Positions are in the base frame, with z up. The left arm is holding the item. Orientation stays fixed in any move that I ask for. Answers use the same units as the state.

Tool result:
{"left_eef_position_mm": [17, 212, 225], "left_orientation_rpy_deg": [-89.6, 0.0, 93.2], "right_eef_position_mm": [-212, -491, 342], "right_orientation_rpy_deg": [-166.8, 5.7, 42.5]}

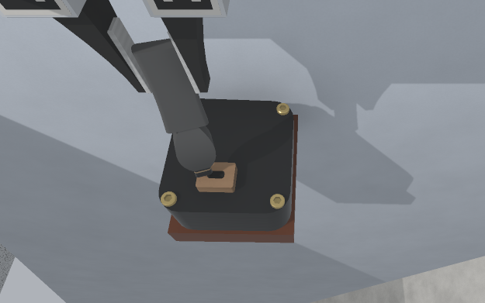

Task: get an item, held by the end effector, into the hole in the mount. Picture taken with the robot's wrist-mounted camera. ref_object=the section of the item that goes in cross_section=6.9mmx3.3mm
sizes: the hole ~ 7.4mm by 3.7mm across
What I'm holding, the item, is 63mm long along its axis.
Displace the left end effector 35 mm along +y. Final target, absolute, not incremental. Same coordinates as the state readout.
[17, 247, 225]
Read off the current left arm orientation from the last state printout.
[-89.6, 0.0, 93.2]
